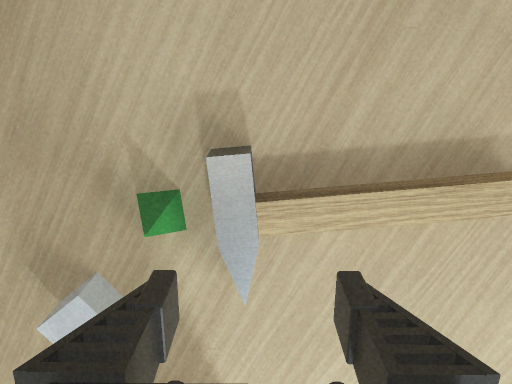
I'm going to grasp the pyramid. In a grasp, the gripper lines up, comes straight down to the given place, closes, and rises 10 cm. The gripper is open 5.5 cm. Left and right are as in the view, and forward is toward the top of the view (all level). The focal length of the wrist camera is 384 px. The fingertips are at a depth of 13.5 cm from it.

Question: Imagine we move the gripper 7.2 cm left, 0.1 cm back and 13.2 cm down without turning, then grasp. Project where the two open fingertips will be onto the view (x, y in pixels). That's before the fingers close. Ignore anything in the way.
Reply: (111, 190) and (192, 190)

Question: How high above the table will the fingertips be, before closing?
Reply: 2.7 cm

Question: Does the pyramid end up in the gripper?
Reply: No.
